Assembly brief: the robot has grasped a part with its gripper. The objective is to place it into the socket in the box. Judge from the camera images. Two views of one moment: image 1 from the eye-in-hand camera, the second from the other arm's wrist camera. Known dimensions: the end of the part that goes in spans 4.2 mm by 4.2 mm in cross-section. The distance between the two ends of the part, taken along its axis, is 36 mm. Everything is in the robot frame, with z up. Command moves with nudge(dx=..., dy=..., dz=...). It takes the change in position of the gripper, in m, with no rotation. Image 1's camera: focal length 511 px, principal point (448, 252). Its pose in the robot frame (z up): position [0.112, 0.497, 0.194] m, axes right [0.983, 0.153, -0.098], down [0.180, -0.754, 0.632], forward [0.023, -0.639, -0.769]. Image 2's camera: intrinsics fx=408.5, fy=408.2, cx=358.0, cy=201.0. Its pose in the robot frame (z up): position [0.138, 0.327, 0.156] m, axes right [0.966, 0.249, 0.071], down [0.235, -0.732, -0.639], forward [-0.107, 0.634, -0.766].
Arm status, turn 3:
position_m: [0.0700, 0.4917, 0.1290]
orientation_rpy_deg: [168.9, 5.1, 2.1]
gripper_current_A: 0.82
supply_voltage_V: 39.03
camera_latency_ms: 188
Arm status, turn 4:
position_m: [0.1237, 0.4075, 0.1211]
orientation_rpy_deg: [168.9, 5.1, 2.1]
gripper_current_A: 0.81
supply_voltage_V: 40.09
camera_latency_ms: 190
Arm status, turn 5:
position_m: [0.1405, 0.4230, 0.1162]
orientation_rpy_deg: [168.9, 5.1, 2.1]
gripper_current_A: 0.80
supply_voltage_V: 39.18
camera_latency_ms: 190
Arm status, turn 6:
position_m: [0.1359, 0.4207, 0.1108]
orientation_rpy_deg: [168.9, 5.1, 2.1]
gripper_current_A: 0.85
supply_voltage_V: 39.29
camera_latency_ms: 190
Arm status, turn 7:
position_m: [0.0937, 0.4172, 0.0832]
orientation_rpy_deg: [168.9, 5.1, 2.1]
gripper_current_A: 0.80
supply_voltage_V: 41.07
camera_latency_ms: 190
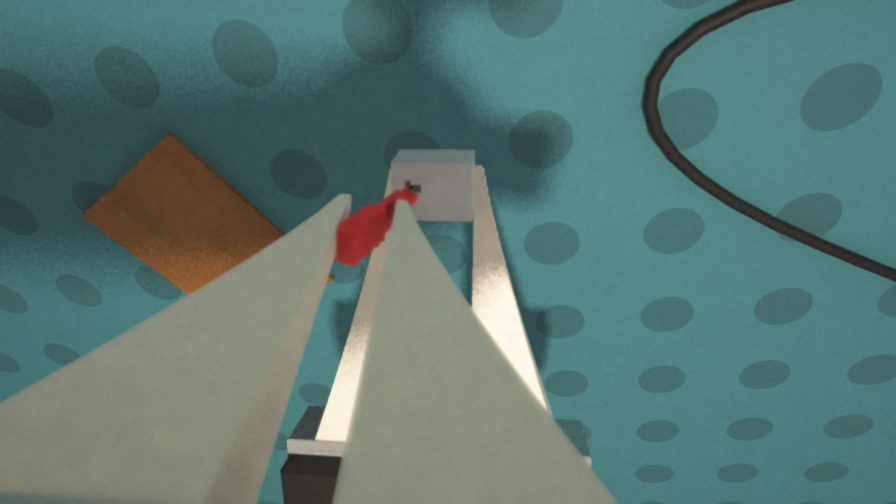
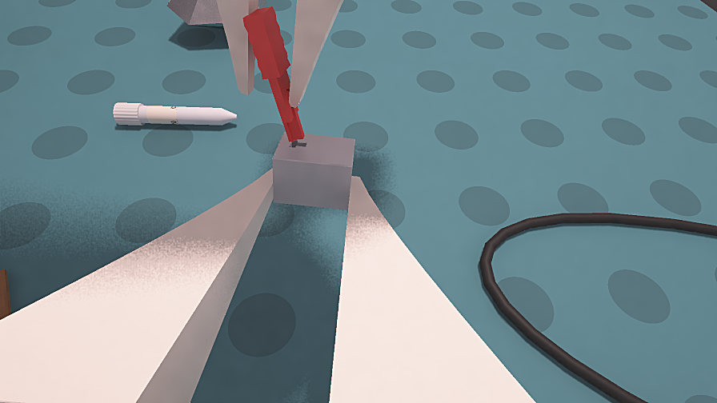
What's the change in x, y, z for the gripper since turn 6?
[-0.0422, -0.0035, -0.0276]

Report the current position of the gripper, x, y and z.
[0.0937, 0.4172, 0.0832]

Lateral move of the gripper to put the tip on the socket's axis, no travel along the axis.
nudge(dx=-0.0001, dy=0.0011, dz=-0.0003)
